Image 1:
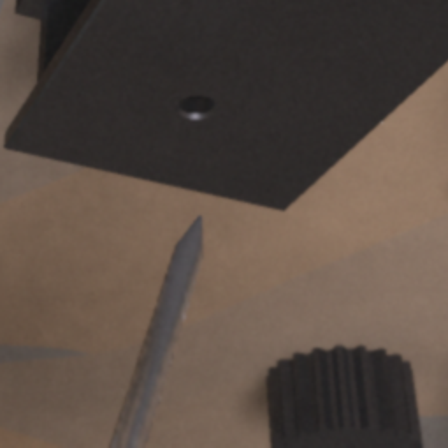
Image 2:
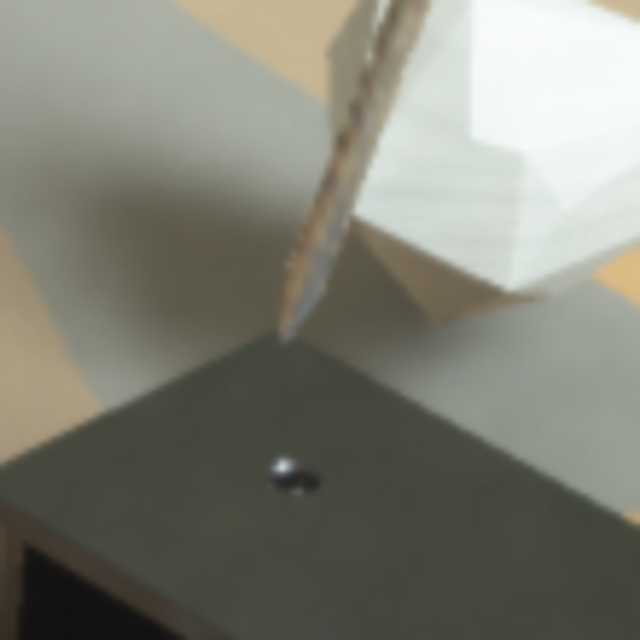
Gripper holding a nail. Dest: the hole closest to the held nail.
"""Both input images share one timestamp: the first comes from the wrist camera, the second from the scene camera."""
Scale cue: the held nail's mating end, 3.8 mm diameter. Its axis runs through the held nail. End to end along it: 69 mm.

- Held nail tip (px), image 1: (200, 216)
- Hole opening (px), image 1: (196, 107)
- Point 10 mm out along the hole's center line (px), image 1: (198, 174)
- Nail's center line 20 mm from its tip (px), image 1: (157, 350)
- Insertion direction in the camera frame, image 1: [0.00, -0.79, 0.61]
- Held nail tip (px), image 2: (282, 341)
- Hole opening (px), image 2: (295, 477)
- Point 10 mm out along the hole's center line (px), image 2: (304, 389)
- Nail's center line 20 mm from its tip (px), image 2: (354, 149)
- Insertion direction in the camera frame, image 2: [-0.09, 0.82, 0.56]
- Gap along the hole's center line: 15 mm
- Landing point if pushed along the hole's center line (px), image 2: (269, 471)
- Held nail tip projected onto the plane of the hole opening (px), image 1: (197, 118)

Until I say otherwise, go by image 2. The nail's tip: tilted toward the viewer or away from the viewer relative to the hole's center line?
Toward

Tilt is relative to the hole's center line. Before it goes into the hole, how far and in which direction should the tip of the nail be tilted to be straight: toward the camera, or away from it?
13° away from the camera

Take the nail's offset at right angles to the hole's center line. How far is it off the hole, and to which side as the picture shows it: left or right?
3 mm to the left

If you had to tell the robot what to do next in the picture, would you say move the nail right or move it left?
I'd say move it right.

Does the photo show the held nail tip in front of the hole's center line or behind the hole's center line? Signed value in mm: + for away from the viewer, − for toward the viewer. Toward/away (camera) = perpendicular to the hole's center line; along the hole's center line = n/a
1

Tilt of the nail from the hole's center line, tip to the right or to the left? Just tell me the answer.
Left

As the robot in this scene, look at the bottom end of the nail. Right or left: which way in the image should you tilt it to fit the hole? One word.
right

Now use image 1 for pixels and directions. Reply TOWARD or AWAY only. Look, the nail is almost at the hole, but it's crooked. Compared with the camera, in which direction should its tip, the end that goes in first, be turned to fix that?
TOWARD

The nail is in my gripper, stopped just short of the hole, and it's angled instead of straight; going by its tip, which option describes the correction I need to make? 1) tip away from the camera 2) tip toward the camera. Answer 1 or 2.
2
